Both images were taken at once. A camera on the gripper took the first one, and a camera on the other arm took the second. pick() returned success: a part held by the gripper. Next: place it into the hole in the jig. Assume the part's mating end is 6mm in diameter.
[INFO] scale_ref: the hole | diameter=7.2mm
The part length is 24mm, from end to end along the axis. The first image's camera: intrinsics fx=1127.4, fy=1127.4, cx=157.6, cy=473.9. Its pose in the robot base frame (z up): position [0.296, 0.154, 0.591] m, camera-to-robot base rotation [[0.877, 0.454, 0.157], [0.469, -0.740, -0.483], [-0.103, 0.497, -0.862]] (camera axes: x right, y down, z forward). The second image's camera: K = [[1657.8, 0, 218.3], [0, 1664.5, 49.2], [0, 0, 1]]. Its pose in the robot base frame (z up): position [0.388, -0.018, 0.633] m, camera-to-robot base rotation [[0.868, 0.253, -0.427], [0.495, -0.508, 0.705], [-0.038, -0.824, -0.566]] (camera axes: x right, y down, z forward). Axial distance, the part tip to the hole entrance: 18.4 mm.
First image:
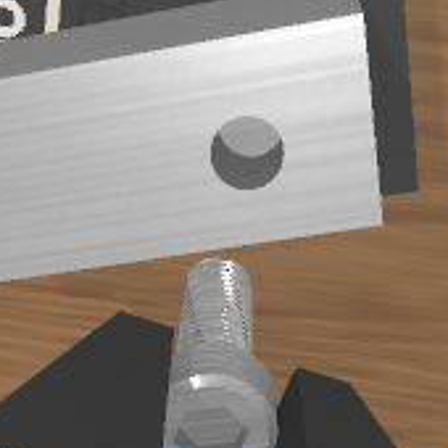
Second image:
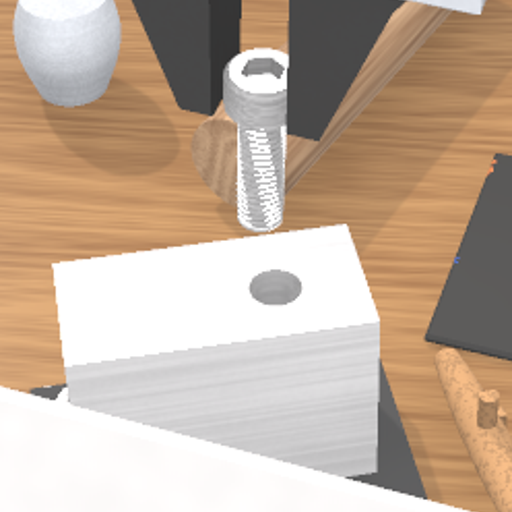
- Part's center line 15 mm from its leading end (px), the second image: (261, 128)
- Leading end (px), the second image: (260, 216)
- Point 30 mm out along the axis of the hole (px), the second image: (271, 109)
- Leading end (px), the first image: (217, 286)
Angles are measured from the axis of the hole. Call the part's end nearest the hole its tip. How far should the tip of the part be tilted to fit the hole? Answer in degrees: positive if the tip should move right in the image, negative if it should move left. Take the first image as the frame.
+3°
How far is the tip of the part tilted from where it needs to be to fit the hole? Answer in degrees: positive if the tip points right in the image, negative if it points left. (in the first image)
-3°
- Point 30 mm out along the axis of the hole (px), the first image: (232, 254)
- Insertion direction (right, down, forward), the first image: [0.10, -0.50, 0.86]
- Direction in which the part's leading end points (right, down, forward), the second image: [0.00, 0.77, 0.64]
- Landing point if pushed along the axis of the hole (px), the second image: (263, 323)
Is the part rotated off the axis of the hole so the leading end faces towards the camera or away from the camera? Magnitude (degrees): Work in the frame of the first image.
5 deg towards
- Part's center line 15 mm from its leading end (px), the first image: (213, 372)
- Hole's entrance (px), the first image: (247, 153)
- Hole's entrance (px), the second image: (275, 287)
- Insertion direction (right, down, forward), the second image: [0.04, 0.82, 0.57]
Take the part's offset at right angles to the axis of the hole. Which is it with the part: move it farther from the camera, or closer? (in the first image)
Move it closer to the camera, 7.1 mm.
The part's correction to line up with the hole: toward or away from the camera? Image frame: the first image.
Toward
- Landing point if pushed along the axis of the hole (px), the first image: (228, 222)
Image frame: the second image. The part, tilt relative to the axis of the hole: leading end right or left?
Left
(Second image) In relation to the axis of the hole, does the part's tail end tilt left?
No
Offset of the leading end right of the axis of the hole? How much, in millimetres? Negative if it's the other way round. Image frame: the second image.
-1.8
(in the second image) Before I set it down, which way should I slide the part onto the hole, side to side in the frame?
Right
